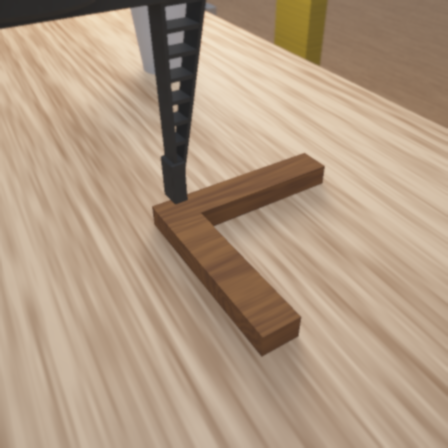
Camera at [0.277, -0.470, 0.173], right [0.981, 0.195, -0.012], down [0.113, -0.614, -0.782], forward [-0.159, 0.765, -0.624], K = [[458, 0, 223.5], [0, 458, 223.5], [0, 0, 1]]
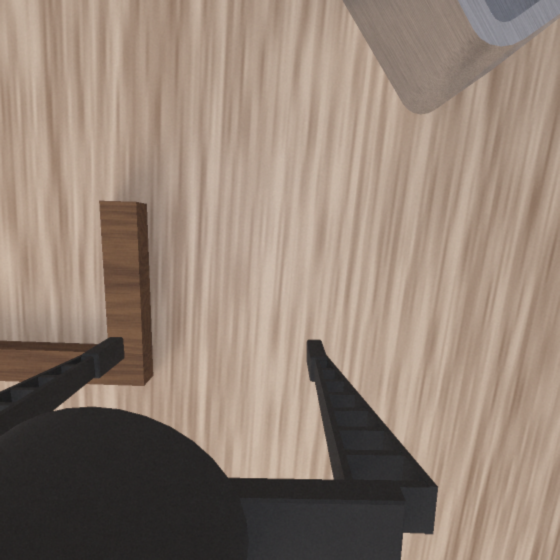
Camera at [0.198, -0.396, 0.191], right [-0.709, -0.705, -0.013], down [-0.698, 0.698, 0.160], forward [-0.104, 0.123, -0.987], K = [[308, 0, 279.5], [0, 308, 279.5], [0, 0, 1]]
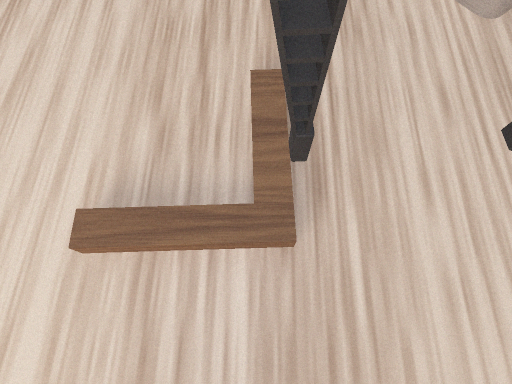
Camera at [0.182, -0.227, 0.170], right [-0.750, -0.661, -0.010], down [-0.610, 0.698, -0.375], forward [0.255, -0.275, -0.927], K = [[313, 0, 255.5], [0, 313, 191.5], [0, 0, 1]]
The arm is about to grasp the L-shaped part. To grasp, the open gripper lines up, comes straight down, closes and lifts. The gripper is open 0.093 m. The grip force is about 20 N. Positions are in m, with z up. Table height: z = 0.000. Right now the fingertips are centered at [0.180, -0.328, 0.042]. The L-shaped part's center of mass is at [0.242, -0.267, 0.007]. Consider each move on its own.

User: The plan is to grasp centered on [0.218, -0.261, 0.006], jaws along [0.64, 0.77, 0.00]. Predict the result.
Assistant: A finger hits the L-shaped part on the way in.

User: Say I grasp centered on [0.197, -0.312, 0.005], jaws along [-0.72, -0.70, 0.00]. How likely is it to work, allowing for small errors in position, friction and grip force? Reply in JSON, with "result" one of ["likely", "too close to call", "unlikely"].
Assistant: {"result": "too close to call"}

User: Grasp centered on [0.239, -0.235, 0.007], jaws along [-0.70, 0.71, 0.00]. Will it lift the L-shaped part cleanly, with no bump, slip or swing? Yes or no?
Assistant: Yes

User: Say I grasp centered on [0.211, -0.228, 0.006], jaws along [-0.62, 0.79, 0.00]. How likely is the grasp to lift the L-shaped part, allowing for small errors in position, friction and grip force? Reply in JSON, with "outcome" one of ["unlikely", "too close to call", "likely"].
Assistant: {"outcome": "likely"}

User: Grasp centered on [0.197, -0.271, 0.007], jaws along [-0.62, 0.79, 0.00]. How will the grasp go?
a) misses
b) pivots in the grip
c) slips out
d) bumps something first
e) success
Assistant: d

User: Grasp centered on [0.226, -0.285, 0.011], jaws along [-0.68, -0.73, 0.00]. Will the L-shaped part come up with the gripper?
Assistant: Yes.

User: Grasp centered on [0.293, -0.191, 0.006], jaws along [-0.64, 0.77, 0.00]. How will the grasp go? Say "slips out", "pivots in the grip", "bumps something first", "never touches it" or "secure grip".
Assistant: never touches it
